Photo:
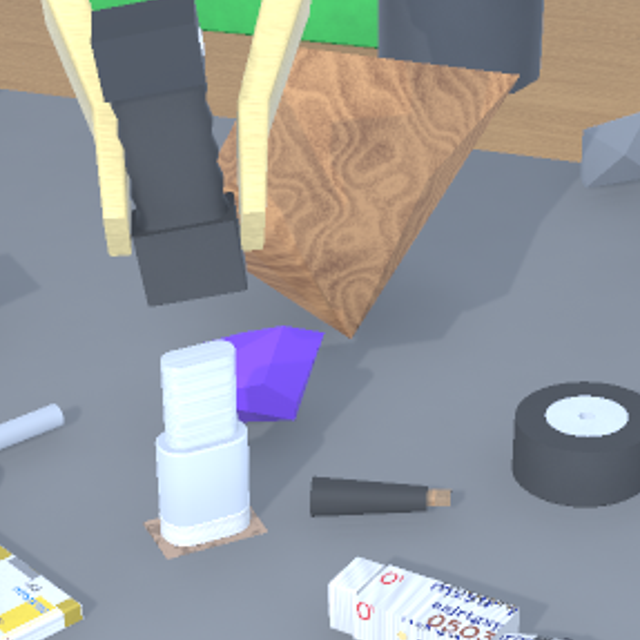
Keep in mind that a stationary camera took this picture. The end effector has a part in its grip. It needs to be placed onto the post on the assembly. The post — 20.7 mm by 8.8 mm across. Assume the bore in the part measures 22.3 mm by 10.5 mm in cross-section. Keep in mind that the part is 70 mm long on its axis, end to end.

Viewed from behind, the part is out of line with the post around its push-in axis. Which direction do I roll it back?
Counterclockwise
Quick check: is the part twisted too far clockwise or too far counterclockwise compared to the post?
clockwise
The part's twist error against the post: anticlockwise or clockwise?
The twist error is clockwise.
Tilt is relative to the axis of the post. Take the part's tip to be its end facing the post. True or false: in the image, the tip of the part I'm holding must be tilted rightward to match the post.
False
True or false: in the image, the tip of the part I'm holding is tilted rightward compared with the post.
True
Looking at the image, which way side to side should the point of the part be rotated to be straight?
Left
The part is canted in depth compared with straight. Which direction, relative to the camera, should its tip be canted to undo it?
Toward the camera
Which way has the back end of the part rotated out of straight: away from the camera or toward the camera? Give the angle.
Toward the camera, 3°
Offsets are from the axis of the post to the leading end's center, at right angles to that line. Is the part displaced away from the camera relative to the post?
No
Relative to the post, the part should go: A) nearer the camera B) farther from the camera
B
